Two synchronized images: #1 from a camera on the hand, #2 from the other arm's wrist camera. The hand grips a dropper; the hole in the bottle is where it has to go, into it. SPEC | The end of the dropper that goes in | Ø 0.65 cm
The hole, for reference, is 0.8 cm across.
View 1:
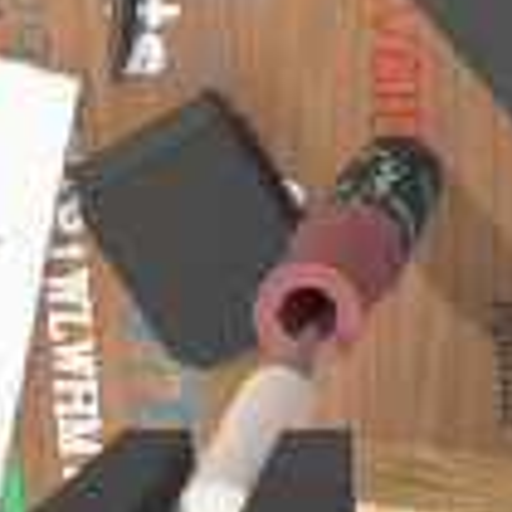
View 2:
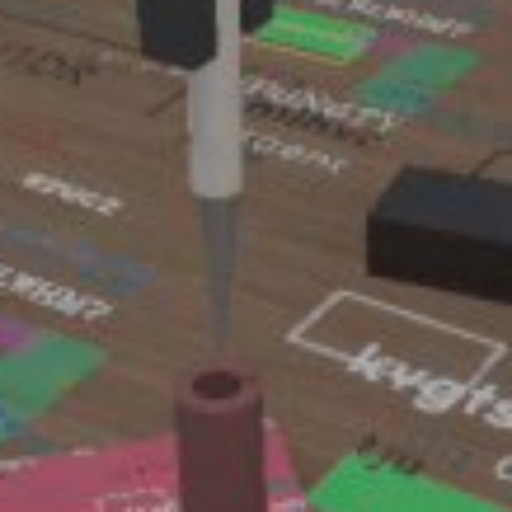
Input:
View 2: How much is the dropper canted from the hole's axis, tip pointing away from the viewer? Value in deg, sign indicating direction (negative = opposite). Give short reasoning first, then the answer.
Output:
If it were straight, the dropper would be seen about 55° from end-on
It's seen about 57° from end-on
Its rear end leans 57 - 55 = 2° away from the viewer, so its tip points toward the viewer
Answer: -2
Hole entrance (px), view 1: (308, 315)
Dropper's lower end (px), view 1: (312, 328)
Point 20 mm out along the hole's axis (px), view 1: (280, 358)
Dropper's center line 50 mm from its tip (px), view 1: (246, 465)
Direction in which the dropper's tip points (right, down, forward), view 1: [-0.04, -0.23, 0.97]
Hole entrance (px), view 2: (216, 385)
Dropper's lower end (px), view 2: (221, 348)
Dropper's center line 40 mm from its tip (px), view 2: (215, 128)
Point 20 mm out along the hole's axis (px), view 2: (211, 281)
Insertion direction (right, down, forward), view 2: [0.08, 0.90, 0.43]
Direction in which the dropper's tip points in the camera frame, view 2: [0.06, 0.91, 0.41]
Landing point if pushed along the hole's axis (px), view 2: (223, 380)
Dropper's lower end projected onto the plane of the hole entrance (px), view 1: (320, 316)
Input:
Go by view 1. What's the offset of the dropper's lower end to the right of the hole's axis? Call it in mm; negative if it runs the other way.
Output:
1.7
